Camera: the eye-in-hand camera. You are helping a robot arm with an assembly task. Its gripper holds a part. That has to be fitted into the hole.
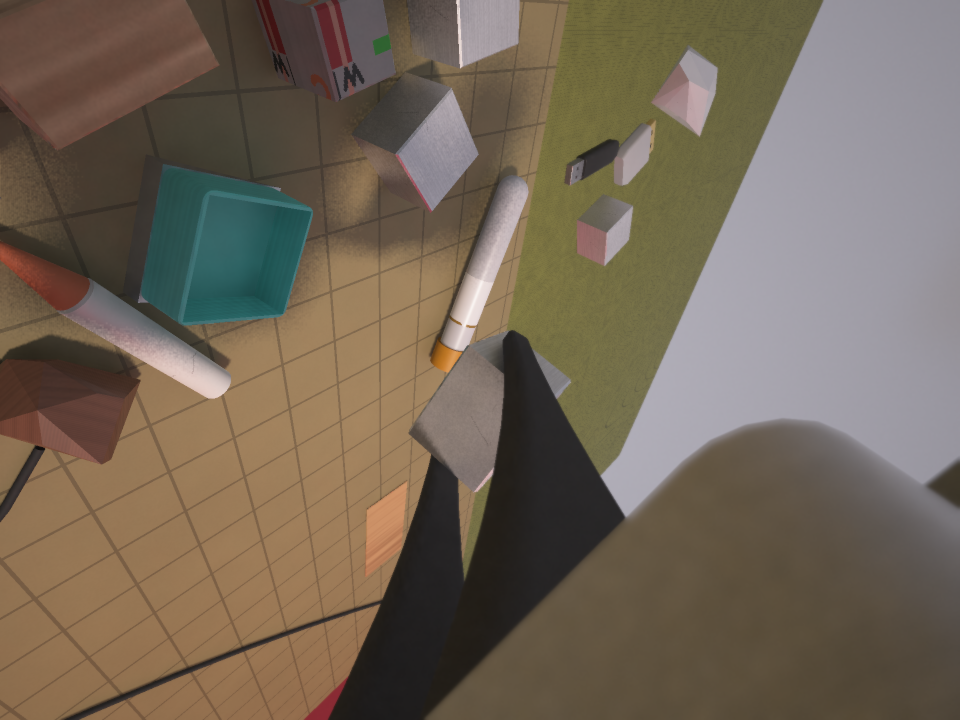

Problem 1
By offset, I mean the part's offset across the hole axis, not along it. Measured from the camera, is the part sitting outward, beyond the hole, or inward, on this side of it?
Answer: Outward
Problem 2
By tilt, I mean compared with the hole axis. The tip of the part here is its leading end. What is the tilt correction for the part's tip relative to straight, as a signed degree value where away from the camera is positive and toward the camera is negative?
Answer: +7°
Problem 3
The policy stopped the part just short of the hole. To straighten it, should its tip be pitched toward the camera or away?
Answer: Its tip should be pitched away from the camera.
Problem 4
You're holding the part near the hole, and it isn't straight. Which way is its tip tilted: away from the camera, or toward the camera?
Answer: toward
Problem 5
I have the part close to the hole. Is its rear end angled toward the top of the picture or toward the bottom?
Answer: Bottom
